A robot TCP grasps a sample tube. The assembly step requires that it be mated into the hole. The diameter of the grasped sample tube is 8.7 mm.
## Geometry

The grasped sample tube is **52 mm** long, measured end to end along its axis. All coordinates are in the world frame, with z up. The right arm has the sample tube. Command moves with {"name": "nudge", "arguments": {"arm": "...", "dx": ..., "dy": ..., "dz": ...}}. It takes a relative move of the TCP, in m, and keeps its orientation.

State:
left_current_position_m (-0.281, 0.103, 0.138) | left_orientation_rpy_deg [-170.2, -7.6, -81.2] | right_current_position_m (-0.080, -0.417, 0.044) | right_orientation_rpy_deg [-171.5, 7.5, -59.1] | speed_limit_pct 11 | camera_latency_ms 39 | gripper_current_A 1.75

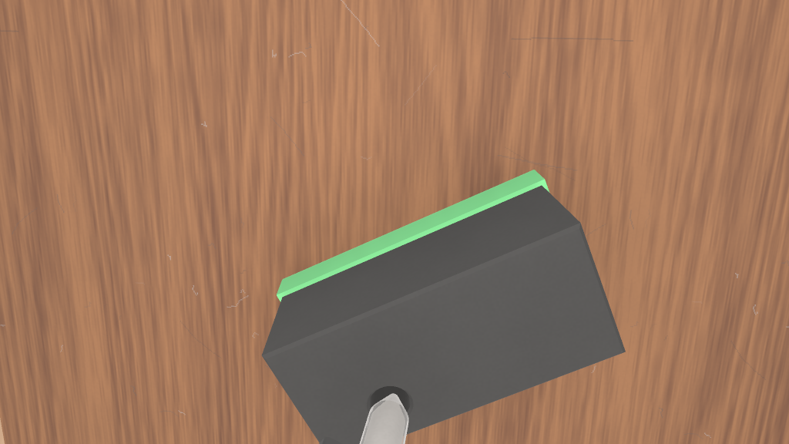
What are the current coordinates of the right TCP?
(-0.080, -0.417, 0.044)
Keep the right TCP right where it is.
{"name": "nudge", "arguments": {"arm": "right", "dx": 0.000, "dy": 0.000, "dz": 0.000}}
